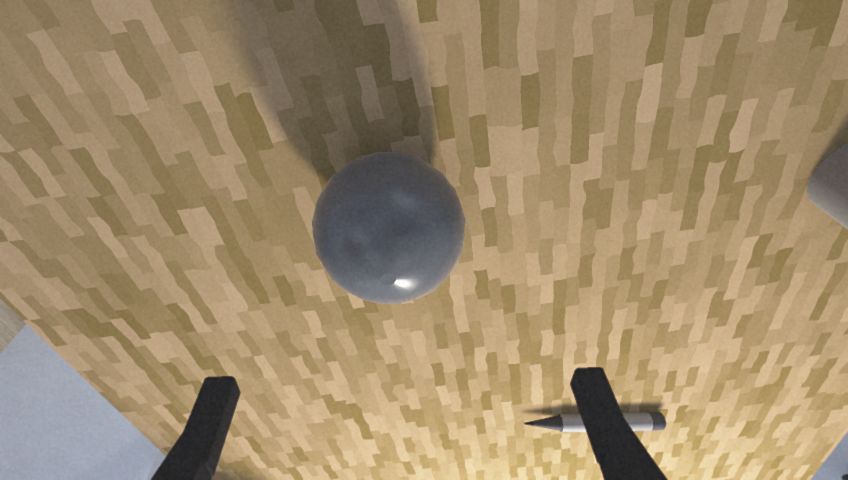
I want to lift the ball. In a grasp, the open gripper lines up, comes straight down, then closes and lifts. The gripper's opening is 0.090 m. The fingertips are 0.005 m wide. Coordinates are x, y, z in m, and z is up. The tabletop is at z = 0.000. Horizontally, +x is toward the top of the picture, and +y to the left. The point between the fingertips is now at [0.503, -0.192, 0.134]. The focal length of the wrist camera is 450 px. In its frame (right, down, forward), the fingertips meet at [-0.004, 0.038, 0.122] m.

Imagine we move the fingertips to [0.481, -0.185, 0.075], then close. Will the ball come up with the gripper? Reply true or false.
false

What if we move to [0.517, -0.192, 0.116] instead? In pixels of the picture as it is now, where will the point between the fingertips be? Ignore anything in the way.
[405, 295]

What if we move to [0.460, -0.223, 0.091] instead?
[486, 350]

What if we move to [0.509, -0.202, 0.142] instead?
[447, 389]

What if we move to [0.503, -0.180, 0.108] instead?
[369, 310]

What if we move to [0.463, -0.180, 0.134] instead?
[375, 454]

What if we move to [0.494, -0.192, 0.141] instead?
[408, 422]

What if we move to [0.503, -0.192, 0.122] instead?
[407, 345]

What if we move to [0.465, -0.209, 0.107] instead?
[455, 378]
